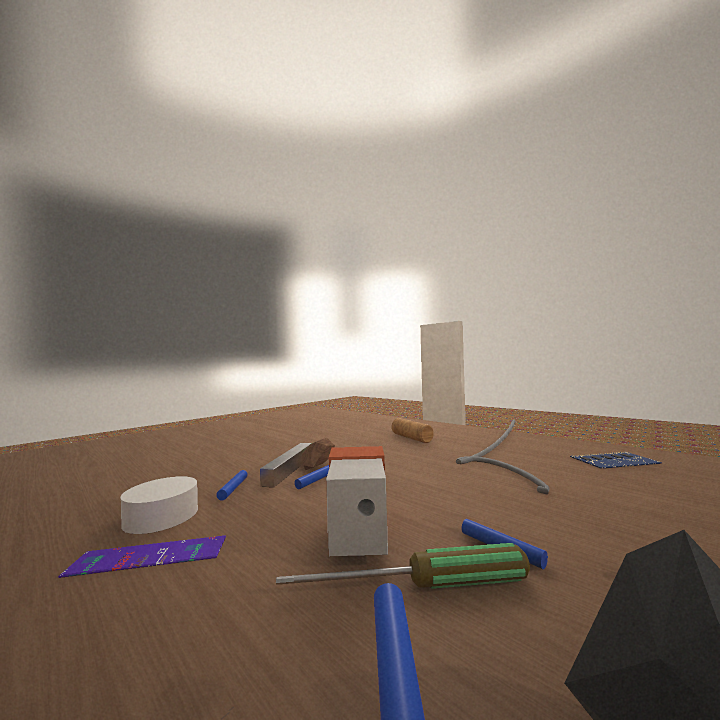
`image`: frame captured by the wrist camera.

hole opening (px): [366, 507]
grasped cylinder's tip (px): [388, 597]
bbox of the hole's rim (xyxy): [357, 498, 374, 516]
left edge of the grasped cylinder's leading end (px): [373, 598]
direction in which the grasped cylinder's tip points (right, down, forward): [0.00, 0.00, 1.00]
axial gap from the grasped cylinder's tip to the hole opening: 83 mm
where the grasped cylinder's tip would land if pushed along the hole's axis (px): [376, 497]
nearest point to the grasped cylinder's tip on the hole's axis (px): [370, 615]

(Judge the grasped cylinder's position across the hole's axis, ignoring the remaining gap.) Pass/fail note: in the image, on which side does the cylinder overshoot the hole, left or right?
Right

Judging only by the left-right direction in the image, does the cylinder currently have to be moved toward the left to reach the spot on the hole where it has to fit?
Yes

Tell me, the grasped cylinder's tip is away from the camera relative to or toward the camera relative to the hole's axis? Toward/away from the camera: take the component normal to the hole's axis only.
toward

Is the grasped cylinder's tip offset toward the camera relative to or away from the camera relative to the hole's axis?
toward
